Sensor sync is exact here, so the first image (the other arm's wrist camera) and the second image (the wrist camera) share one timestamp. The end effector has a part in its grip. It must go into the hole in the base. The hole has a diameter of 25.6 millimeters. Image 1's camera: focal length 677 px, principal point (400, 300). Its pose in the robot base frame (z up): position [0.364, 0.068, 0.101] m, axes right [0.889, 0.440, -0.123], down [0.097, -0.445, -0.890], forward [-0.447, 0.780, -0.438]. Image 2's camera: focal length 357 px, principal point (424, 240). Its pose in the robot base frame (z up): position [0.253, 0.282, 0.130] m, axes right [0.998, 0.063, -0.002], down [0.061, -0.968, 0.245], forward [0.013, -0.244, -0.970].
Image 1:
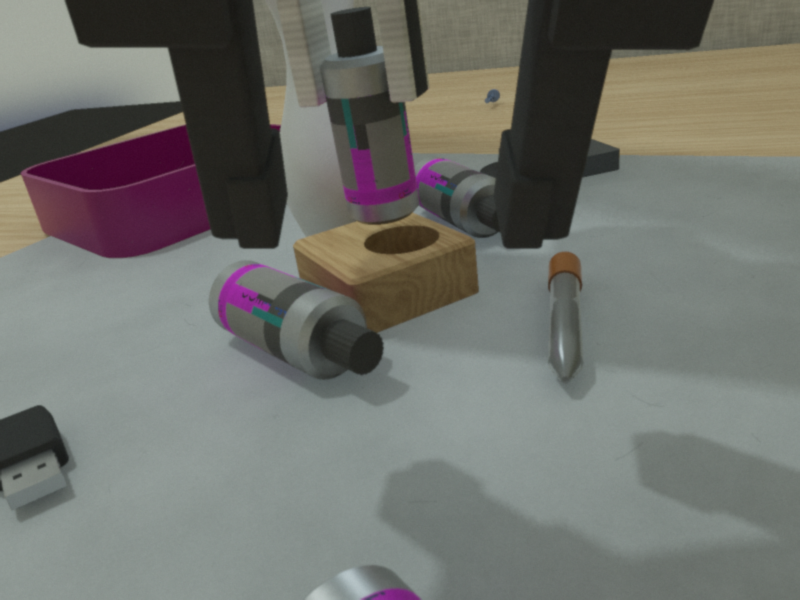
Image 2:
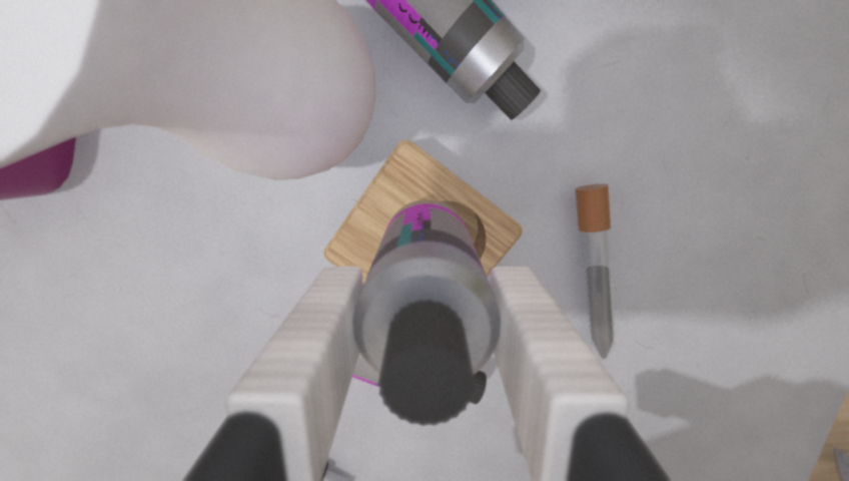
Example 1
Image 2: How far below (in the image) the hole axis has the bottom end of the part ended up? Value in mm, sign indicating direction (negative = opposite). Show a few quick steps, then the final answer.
Leading end at (426, 238), hole at (446, 240)
Gap along the axis ≈ 8.2 mm
Pushed straight in, it lands at (426, 232)
Its miss has a component of 8.3 px up in the image
Scale that way ≈ 3.06 px/mm
Offset = 8.3 / 3.06 = 2.7 mm
So: -2.7

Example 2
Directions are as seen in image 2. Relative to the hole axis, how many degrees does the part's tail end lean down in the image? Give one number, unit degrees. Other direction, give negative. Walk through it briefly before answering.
Leading end at (426, 238)
50 mm back along its center line: (426, 328)
If it were straight, that would be at (427, 314)
The difference has a component of 14.8 px down in the image
At about 5.72 px/mm, that's 14.8 / 5.72 = 2.6 mm
Its tail end leans asin(2.6 / 50) = 3° that way, so its leading end points up in the image
So: 3
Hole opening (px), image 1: (401, 239)
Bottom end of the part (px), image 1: (384, 212)
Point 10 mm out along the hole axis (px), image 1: (397, 210)
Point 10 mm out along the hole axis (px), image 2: (447, 249)
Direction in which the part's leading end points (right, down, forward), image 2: [0.01, -0.29, 0.96]
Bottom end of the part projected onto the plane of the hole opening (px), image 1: (387, 235)
